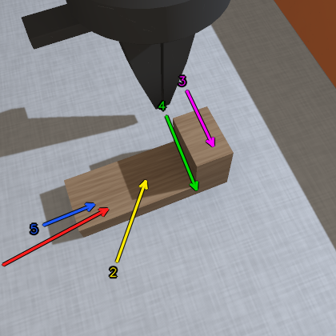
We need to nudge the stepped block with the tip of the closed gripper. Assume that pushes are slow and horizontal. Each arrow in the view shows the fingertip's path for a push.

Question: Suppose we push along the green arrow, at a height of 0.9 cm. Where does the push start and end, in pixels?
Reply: From (166, 116) to (196, 189)

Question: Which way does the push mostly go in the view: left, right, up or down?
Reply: down

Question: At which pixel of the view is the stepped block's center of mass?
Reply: (164, 169)

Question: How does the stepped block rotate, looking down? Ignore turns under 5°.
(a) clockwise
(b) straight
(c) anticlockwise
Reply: a
